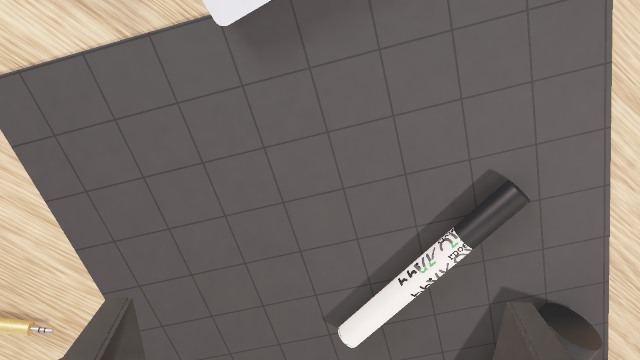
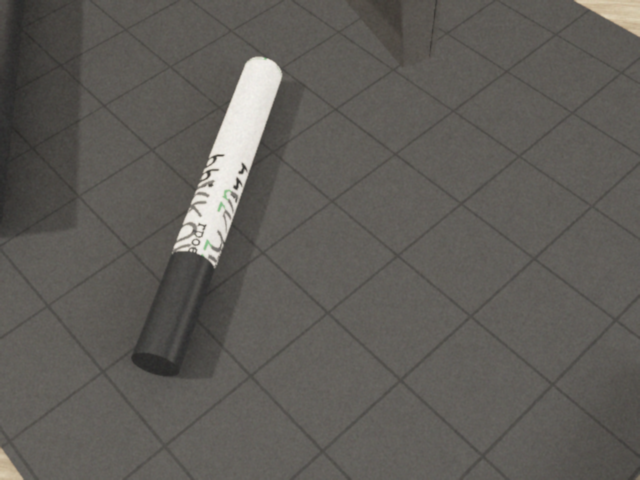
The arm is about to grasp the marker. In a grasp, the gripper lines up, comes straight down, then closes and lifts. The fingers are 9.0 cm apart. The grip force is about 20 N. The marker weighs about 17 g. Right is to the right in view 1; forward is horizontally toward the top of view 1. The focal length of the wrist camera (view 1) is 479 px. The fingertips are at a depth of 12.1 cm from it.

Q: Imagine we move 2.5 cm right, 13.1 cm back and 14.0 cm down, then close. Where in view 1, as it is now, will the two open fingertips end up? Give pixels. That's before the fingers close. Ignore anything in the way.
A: [289, 319] and [430, 321]

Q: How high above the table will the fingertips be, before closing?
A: 0.5 cm

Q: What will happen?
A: It's held firmly, and lifts cleanly.

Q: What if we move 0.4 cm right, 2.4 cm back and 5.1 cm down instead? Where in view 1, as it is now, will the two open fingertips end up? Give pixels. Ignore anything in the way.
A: [209, 278] and [452, 281]

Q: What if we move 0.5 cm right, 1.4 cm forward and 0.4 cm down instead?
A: [155, 278] and [523, 283]
